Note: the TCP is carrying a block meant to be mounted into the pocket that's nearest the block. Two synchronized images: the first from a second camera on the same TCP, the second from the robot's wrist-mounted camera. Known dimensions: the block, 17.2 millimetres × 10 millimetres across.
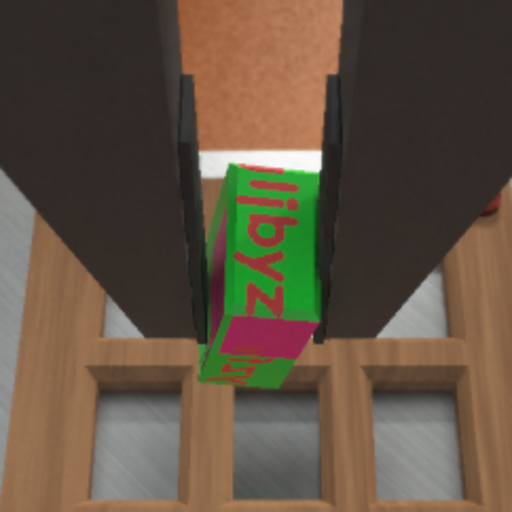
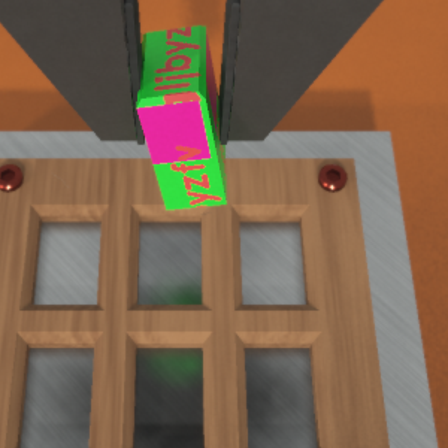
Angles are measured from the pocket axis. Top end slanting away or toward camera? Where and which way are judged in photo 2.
away
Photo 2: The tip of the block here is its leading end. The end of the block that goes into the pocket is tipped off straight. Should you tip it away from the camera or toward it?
away
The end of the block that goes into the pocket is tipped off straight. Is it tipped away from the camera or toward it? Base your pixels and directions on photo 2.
toward
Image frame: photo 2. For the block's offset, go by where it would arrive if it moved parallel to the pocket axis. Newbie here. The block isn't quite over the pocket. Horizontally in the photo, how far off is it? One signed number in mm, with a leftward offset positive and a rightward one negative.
-5.2 mm
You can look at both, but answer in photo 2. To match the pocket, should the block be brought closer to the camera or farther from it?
Closer
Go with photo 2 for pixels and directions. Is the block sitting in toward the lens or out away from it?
out
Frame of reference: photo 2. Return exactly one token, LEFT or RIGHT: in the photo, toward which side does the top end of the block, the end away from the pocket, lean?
LEFT
